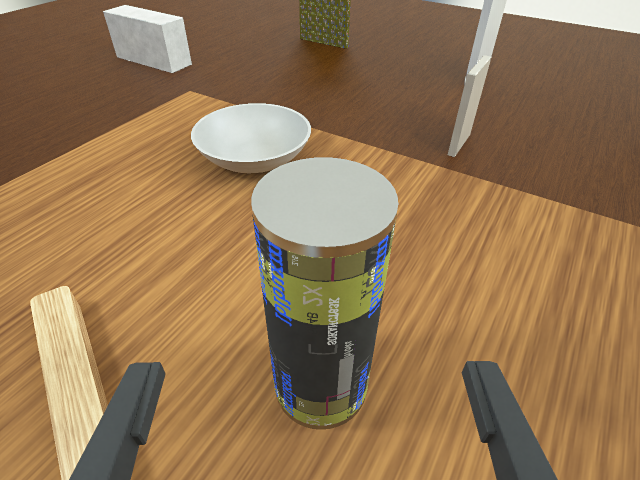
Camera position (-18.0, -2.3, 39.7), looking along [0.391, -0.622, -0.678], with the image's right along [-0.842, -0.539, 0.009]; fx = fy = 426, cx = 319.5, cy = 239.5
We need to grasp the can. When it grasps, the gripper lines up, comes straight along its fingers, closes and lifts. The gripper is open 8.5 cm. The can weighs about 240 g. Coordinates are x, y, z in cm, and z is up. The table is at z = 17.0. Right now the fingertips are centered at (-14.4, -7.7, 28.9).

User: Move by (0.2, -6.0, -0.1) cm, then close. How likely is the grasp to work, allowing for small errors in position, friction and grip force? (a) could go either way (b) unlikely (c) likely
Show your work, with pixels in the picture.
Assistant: Open fingertips: (284, 244) and (511, 244)
Their height above the table: 11.8 cm
Way in: a finger hits the can at (281, 273).
Answer: b

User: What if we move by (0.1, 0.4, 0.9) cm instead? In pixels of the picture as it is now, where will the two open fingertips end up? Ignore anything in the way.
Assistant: (143, 358) and (463, 357)
